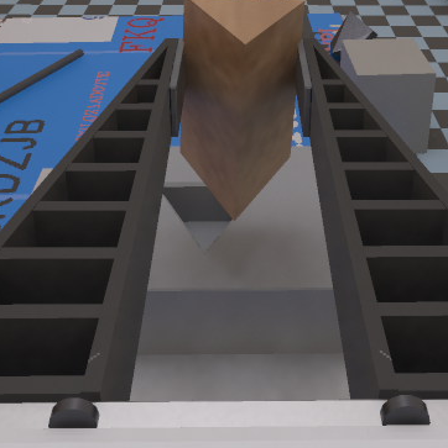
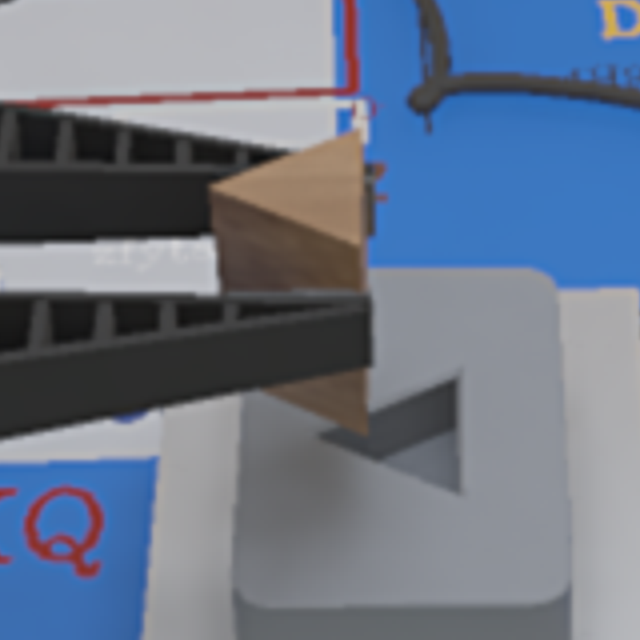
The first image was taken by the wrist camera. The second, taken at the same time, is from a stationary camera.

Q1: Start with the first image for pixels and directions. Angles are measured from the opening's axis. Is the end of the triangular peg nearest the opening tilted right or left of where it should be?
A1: left

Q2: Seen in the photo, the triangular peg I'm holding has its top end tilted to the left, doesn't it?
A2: No

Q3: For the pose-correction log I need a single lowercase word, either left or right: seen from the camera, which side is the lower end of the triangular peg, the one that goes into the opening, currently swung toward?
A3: left

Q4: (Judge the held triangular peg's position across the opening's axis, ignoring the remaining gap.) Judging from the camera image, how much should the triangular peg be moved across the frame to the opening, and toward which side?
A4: 7.5 mm toward the left

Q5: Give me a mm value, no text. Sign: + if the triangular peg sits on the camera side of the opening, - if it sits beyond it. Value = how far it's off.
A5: 15.5
